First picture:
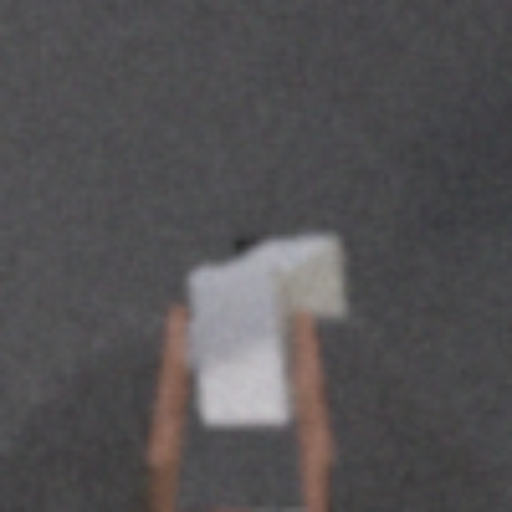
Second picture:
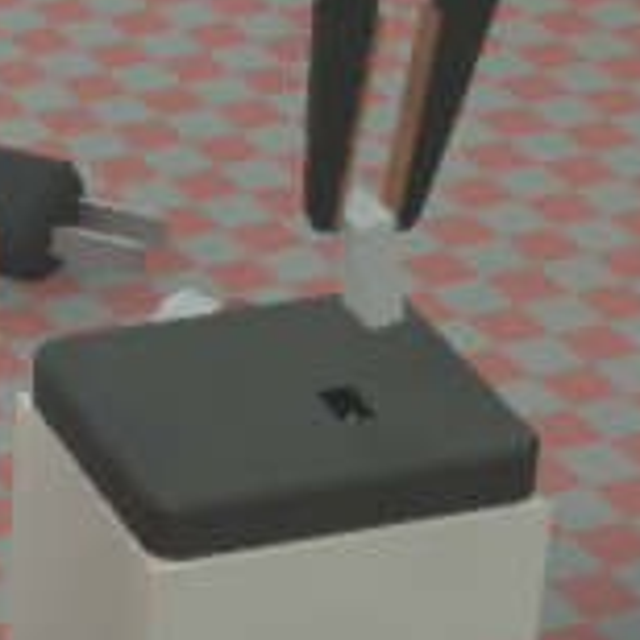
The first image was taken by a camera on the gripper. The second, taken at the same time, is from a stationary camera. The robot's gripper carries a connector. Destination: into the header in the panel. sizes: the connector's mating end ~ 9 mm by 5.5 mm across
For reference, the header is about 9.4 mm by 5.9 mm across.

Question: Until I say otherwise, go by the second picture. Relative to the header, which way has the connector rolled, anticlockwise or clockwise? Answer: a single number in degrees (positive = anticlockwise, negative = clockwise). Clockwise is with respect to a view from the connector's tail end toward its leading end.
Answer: 2
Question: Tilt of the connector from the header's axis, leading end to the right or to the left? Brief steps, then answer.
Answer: Leading end at (373, 312)
10 mm back along its center line: (366, 257)
If it were straight, that would be at (379, 254)
The difference has a component of 12.2 px to the left
At about 6.87 px/mm, that's 12.2 / 6.87 = 1.8 mm
Its tail end leans asin(1.8 / 10) = 10° that way, so its leading end points to the right
Answer: right
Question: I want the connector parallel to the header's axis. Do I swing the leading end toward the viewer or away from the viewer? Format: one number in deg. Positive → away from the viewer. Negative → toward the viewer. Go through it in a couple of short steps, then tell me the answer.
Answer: If it were straight, the connector would be seen about 61° from end-on
It's seen about 57° from end-on
Its tail end leans 61 - 57 = 4° toward the viewer, so its leading end points away from the viewer
Answer: -4
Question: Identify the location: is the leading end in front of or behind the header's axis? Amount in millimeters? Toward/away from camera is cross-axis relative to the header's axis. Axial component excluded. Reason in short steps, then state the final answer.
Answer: The second picture: leading end at (373, 312), header at (346, 403)
The first picture: leading end at (310, 295), header at (272, 291)
Let g be the gap along the axis, d the offset away from the second picture's camera, and s the offset to the right in the second picture
s ≈ 2.9 mm
In the second picture it looks 14.2 mm out along the axis: 0.86 g + 0.51 d = 14.2
In the first picture it looks -1.0 mm out along the axis: 0.23 g - 0.97 d - 0.01 s = -1.0
Solving: g = 14.0 mm, d = 4.3 mm
Answer: behind, 4.3 mm
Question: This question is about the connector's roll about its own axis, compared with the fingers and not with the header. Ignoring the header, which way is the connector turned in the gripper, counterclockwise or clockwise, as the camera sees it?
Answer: It's turned counterclockwise in the gripper.
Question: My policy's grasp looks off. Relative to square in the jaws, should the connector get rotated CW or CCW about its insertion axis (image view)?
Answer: CW
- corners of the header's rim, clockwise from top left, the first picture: (233, 238), (302, 235), (310, 344), (241, 347)
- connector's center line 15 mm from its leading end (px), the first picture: (253, 336)
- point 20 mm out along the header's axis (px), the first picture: (246, 347)
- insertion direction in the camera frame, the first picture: [0.13, -0.09, 0.99]
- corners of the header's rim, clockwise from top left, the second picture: (314, 391), (350, 385), (378, 416), (341, 422)
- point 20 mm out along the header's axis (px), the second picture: (356, 290)
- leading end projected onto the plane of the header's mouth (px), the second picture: (366, 391)
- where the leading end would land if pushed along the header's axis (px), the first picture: (323, 260)
